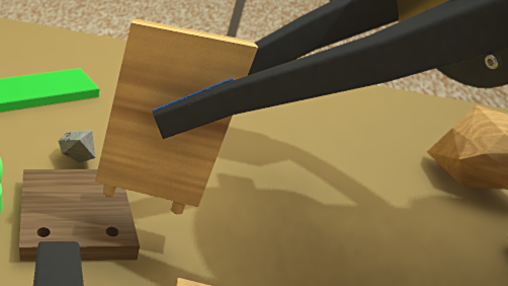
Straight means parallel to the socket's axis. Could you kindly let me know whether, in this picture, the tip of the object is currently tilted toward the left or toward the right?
The tip is tilted toward the left.
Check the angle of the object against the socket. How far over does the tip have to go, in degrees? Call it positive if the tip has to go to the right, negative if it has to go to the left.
+5.7°
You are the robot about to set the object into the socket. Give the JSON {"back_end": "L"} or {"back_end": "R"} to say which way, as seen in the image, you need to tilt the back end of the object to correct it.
{"back_end": "L"}
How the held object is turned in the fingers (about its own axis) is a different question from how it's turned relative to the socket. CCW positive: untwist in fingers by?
+6.6°
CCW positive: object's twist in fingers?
-6.6°
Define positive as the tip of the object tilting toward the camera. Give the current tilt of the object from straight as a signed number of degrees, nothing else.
10.7
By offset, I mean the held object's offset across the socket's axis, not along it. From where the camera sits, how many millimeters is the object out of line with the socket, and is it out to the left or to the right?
27.2 mm, to the right
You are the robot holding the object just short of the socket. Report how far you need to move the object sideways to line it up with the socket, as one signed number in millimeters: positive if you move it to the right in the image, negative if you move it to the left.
-27.2 mm
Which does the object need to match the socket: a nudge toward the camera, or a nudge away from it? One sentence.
It needs a nudge toward the camera.
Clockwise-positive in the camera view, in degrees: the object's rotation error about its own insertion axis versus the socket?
15.6°
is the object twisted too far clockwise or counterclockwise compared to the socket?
clockwise
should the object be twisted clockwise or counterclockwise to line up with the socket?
counterclockwise
